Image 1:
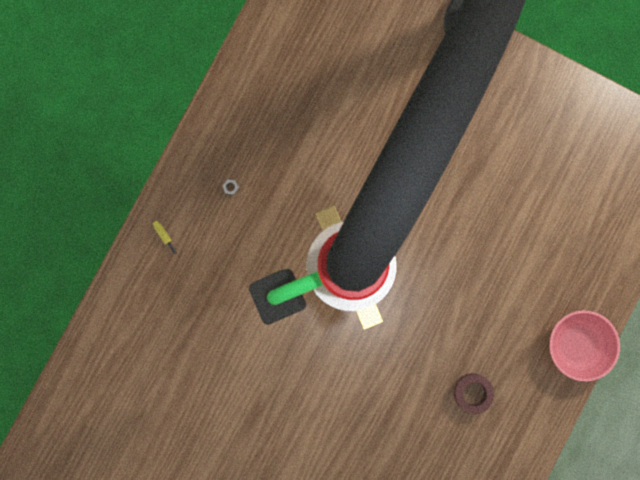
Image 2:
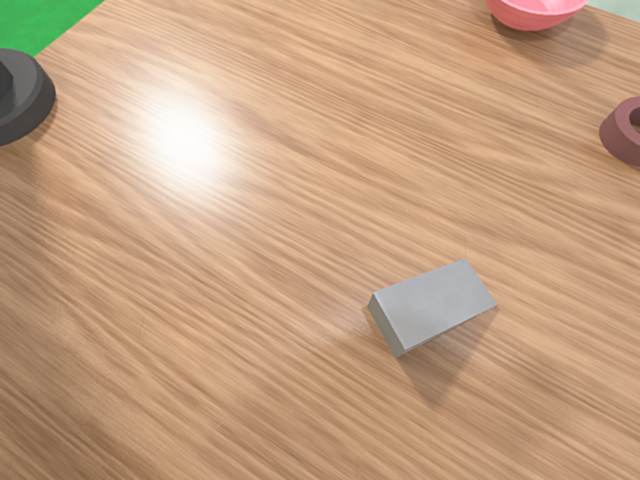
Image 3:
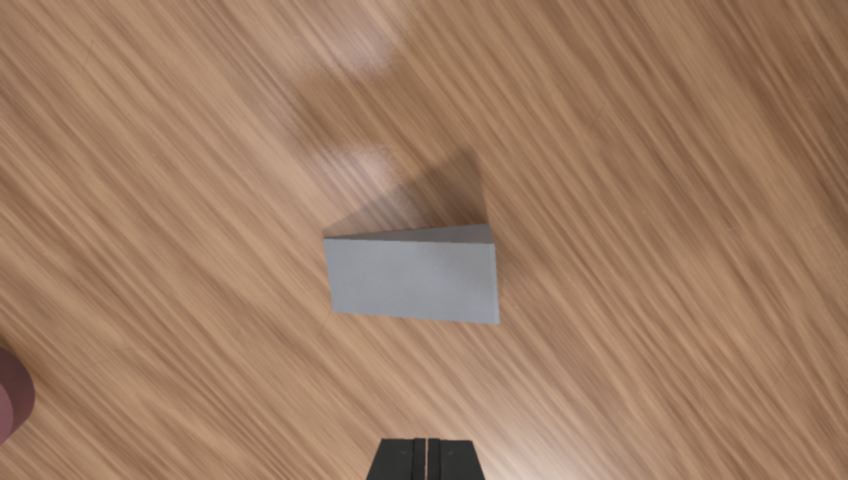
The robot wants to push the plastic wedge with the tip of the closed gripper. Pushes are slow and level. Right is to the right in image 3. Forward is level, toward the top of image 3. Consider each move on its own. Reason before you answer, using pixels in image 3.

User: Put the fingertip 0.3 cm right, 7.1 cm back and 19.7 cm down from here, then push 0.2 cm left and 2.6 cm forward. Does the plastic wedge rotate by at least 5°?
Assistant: Center of mass: (432, 273)
Path: (438, 347) to (433, 293)
The line of the push goes through the center of mass.
That leaves almost no lever to turn it.
Answer: No.

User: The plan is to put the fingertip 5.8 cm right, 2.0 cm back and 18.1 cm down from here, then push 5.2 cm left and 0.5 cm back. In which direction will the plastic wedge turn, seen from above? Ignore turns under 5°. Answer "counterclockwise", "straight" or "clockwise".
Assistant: Center of mass: (432, 273)
Path: (570, 253) to (445, 263)
Looking along the push, its line passes 0.9 cm right of the center of mass.
Pushing on the right turns it counterclockwise.
Answer: counterclockwise

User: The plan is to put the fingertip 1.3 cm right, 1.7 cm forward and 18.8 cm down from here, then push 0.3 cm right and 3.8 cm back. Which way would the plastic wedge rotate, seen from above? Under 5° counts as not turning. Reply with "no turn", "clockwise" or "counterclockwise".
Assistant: Center of mass: (432, 273)
Path: (463, 162) to (470, 249)
Looking along the push, its line passes 1.7 cm left of the center of mass.
Pushing on the left turns it clockwise.
Answer: clockwise

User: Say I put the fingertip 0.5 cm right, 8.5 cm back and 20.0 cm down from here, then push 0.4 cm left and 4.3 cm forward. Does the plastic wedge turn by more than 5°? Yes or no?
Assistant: Center of mass: (432, 273)
Path: (442, 371) to (435, 286)
Looking along the push, its line passes 0.1 cm right of the center of mass.
That leaves almost no lever to turn it.
Answer: No
